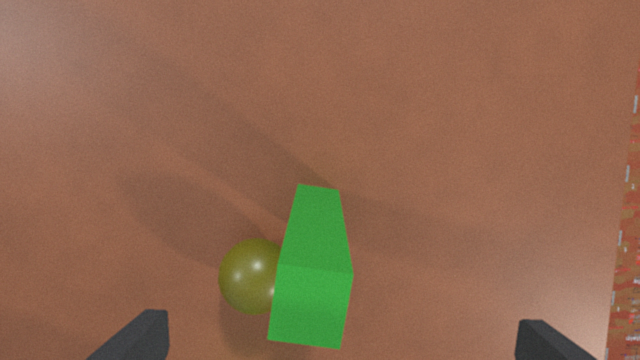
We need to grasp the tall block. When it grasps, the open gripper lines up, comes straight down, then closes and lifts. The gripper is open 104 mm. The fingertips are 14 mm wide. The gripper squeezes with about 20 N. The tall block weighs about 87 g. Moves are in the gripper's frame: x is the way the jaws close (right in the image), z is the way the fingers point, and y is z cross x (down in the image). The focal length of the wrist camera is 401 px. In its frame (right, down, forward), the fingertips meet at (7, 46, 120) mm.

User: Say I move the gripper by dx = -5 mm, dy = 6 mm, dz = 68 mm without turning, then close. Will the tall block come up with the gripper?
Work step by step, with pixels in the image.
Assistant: Open fingertips: (213, 256) and (436, 262)
Their height above the table: 77 mm
Way in: clear.
The fingers overlap it by 47 mm from their tips.
Width at the pads: 26 mm
Once gripped, the pads press on it head-on.
Weight: about 87 g
Center of mass: (313, 243), 2 mm horizontally from the middle of where it's gripped
The pads can hold that.
Answer: Yes.

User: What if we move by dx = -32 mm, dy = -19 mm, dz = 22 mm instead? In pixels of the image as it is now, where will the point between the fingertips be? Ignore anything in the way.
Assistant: (249, 243)

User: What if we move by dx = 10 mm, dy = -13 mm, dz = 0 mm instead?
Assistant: (378, 294)

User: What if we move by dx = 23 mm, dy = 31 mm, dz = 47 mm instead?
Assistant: (386, 334)
